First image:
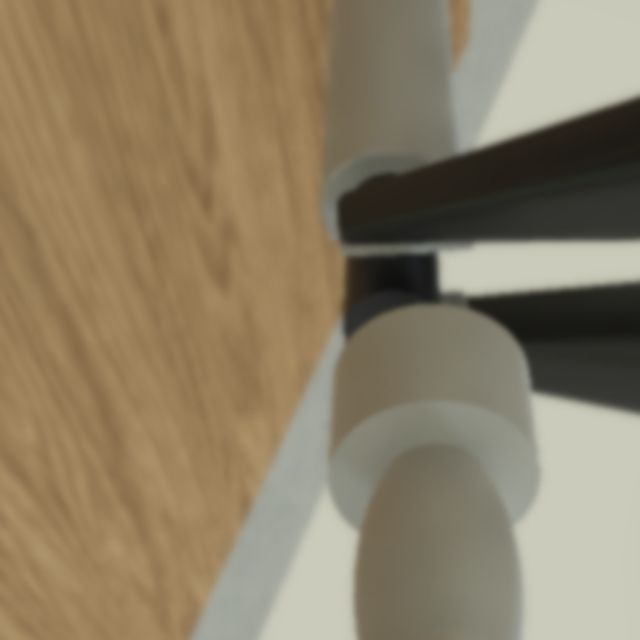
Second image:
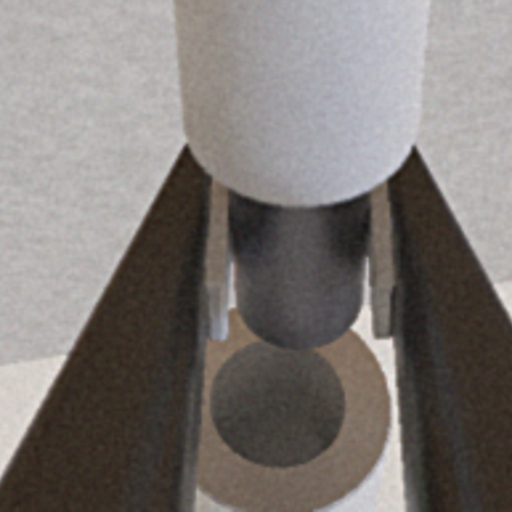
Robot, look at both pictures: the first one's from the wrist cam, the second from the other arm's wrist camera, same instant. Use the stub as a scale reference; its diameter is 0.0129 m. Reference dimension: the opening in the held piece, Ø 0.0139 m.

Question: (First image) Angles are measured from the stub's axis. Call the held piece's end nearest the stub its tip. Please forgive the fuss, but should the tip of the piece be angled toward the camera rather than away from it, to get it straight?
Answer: Yes

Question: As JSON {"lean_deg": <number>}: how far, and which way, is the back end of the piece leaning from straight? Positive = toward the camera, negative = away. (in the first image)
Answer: {"lean_deg": 4}

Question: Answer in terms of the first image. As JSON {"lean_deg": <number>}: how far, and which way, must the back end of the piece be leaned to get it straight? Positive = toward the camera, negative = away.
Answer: {"lean_deg": -4}

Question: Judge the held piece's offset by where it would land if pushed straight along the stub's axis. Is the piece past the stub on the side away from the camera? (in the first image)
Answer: No

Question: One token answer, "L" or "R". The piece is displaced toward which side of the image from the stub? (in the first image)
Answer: R

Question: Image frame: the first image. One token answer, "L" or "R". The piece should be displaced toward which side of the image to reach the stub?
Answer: L
